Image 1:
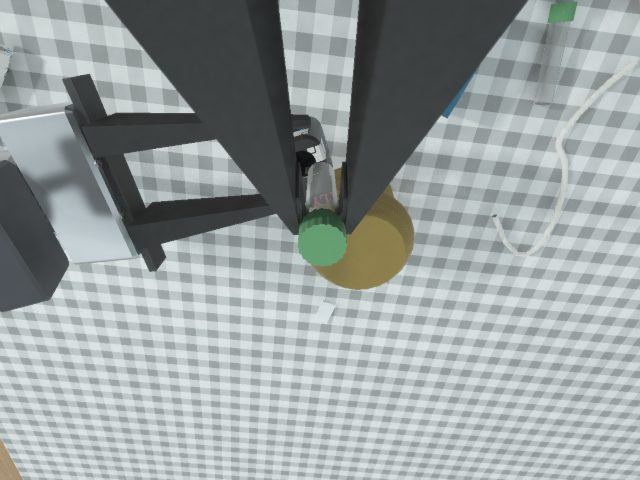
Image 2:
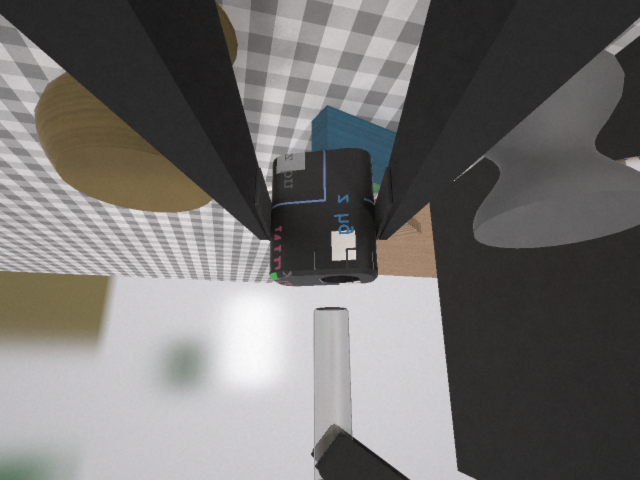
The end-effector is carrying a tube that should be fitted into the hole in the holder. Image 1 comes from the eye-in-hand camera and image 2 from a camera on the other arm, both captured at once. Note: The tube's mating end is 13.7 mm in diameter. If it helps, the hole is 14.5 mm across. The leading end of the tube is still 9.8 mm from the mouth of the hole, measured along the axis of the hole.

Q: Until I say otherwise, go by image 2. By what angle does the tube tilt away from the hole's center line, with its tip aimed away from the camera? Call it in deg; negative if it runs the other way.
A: 0.0

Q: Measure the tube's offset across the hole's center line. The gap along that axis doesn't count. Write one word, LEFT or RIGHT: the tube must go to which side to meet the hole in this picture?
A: RIGHT

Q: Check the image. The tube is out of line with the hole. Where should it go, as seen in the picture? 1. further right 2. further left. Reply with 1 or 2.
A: 1

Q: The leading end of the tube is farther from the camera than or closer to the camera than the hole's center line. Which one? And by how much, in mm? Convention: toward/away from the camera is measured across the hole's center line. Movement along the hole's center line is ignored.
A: 9.2 mm farther
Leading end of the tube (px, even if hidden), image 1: [321, 174]
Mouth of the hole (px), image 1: [303, 163]
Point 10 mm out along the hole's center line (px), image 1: [302, 170]
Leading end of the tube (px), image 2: [330, 308]
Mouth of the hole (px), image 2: [340, 279]
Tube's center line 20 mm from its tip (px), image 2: [331, 362]
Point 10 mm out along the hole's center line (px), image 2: [341, 306]
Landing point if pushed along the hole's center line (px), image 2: [330, 284]
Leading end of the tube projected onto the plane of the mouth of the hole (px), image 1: [321, 167]

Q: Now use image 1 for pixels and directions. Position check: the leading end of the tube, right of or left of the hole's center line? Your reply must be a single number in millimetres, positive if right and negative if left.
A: 9.9
